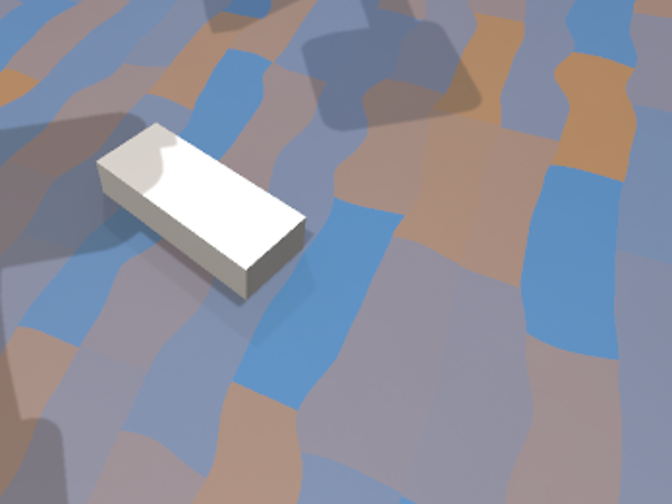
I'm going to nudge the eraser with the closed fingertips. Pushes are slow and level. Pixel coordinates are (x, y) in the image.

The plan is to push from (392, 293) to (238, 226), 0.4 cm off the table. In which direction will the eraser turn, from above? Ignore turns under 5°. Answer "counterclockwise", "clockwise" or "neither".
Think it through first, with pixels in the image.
In the image, it goes mostly left.
The center of mass is at (197, 203). Projected to the push's height, it's at (197, 208).
The push's line passes through the center of mass.
Pushing left, through the center of mass, slides it with almost no turn.
Answer: neither
